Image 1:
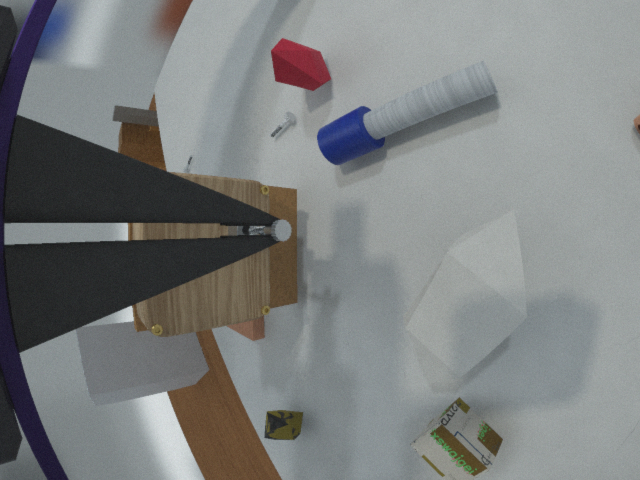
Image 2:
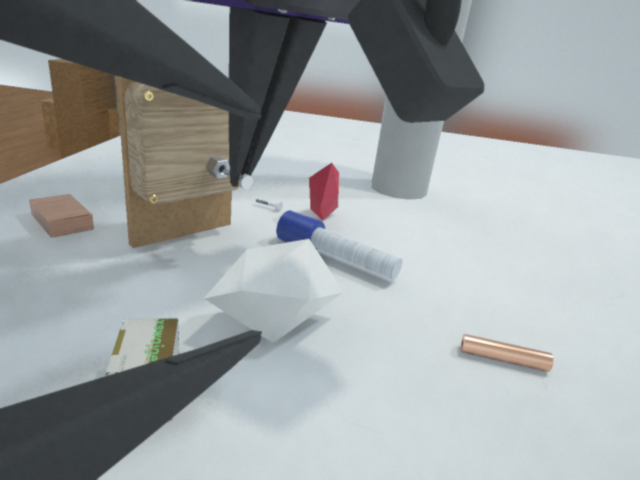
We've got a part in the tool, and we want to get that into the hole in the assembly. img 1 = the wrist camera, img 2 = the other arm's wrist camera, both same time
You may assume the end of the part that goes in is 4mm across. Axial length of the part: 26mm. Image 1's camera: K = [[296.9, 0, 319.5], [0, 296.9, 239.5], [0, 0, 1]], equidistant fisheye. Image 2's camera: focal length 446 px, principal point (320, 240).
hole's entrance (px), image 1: (247, 230)
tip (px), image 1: (251, 230)
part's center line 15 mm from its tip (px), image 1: (268, 230)
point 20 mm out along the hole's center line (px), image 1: (270, 230)
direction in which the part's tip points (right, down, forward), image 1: [-0.72, -0.03, 0.70]
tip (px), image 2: (225, 171)
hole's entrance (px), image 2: (222, 169)
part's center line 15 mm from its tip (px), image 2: (237, 177)
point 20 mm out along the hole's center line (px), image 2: (239, 177)
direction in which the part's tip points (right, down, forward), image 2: [-0.70, -0.38, 0.61]
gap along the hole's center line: 3.1 mm
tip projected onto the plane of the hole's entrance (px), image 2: (222, 170)
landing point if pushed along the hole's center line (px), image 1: (248, 230)

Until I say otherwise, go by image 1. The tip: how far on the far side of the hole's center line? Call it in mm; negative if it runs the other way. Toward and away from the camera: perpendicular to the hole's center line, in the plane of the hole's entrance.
0.4
